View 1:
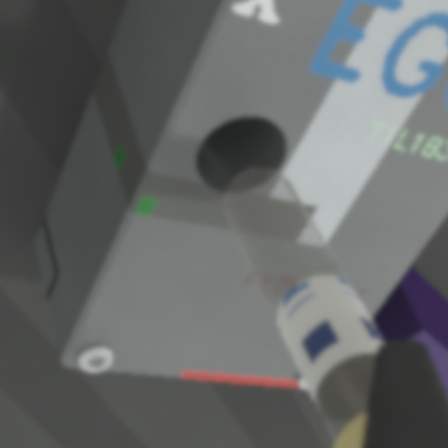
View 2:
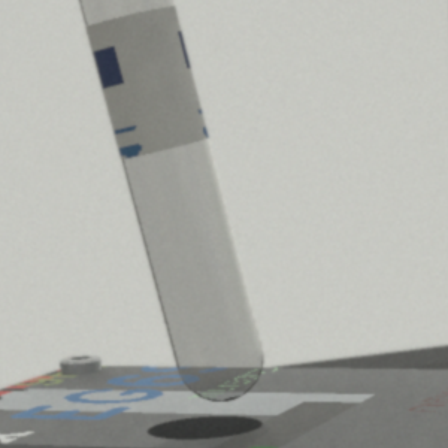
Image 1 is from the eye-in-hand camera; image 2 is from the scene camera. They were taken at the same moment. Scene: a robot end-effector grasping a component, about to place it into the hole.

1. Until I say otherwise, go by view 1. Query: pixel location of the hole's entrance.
(241, 155)

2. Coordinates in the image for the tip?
(251, 186)

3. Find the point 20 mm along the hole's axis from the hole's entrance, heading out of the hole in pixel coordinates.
(277, 241)

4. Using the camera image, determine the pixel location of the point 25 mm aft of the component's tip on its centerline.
(297, 273)

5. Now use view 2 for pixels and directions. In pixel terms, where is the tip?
(230, 399)

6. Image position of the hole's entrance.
(205, 427)

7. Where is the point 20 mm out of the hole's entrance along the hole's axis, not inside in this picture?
(194, 278)

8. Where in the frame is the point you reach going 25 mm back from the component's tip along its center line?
(182, 216)

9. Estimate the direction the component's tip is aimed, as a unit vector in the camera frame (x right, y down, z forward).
[0.23, 0.95, 0.21]

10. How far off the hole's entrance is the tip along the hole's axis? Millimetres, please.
3.5 mm

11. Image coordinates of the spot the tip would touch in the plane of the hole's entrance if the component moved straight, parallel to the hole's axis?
(232, 424)

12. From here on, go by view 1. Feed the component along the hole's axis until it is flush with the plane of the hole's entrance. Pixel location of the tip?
(246, 172)

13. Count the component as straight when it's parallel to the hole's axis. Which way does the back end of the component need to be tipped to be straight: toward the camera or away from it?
The back end needs to be tipped away from the camera.

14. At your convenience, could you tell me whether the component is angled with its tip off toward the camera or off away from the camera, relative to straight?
Away

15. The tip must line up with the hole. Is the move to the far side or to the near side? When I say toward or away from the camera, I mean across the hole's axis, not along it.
Near side

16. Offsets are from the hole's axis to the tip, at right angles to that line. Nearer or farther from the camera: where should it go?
nearer
